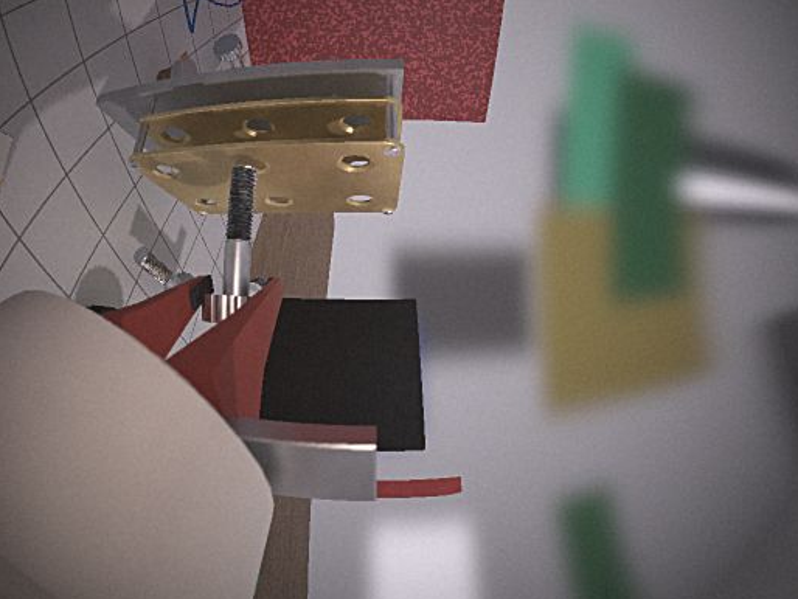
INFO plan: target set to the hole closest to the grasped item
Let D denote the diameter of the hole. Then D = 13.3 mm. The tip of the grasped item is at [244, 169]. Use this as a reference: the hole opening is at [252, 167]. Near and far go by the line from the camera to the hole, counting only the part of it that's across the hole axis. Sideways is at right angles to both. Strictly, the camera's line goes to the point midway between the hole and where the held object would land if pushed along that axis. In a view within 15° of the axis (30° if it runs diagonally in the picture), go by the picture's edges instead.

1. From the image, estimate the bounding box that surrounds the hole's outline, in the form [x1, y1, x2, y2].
[238, 160, 266, 172]
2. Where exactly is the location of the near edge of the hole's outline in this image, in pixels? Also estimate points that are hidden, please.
[253, 161]
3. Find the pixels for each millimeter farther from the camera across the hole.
0.9
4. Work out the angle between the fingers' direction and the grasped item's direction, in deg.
64
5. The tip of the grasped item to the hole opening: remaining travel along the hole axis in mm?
5.0 mm
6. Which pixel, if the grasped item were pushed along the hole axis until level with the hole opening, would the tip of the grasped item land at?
[246, 159]
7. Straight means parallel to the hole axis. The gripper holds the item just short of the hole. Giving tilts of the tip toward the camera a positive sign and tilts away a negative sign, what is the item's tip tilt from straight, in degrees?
+4°
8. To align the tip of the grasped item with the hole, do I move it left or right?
Right
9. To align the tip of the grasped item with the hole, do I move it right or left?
Right
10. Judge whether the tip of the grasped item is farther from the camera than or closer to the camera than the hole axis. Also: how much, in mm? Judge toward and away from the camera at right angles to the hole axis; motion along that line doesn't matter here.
7.8 mm closer
